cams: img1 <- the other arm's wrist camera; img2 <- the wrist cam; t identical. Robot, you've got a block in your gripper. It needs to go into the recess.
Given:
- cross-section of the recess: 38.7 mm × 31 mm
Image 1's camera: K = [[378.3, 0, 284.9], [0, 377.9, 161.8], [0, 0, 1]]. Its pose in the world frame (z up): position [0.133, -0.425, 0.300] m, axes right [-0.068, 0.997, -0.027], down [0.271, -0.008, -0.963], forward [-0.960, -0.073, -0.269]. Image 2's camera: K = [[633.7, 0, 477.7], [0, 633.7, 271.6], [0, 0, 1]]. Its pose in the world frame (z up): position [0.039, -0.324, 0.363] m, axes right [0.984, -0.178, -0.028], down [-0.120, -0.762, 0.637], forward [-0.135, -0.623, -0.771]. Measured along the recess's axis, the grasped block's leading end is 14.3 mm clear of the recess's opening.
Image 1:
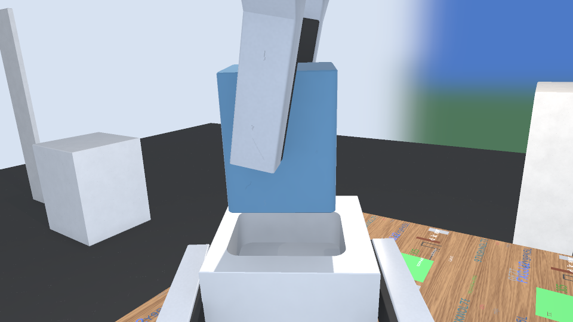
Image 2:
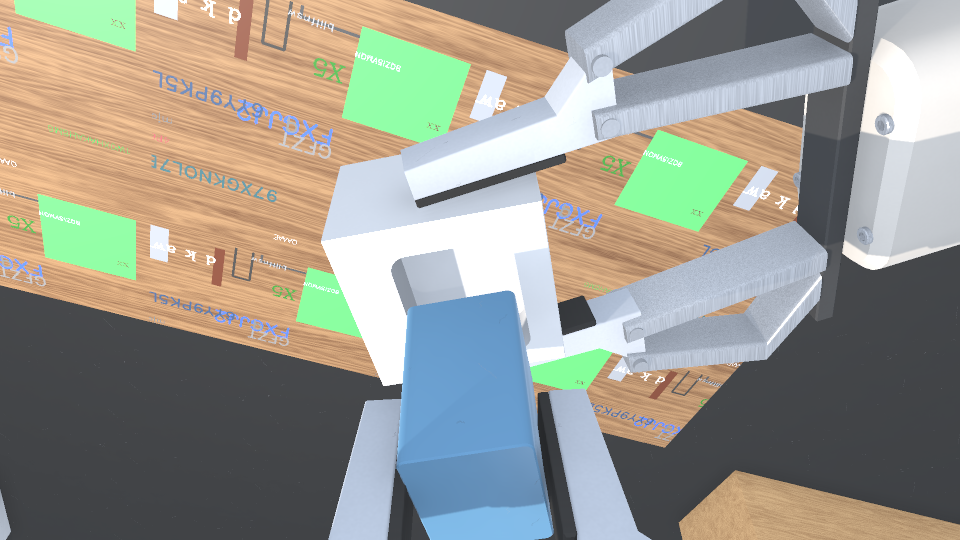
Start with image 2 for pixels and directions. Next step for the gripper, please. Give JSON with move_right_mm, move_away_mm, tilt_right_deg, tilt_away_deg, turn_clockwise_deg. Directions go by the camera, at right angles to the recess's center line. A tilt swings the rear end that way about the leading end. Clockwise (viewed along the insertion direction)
{"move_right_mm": -1.9, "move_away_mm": -0.5, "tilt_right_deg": 0, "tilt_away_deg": 0, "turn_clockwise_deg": 0}
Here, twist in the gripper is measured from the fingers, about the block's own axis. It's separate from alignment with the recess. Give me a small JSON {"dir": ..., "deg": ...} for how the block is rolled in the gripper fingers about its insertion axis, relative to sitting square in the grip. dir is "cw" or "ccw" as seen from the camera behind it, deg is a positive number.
{"dir": "ccw", "deg": 8.8}
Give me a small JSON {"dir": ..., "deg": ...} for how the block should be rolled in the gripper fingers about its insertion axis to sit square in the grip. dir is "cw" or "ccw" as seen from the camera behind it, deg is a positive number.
{"dir": "cw", "deg": 8.8}
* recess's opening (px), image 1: (287, 230)
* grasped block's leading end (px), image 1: (283, 196)
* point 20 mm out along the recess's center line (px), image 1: (285, 178)
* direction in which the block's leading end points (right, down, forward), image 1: [0.03, 0.94, 0.33]
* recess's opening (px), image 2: (464, 307)
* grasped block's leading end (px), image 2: (473, 347)
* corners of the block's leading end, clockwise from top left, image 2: (405, 306), (513, 288), (533, 382), (438, 397)
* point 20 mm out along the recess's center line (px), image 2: (466, 363)
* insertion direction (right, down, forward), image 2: [-0.04, -0.63, 0.78]
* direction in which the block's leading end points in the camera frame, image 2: [-0.04, -0.63, 0.78]
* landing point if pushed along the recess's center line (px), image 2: (471, 308)
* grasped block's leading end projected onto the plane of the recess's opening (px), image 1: (285, 233)
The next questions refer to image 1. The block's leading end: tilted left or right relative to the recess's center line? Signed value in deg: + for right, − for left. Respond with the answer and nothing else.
0.0
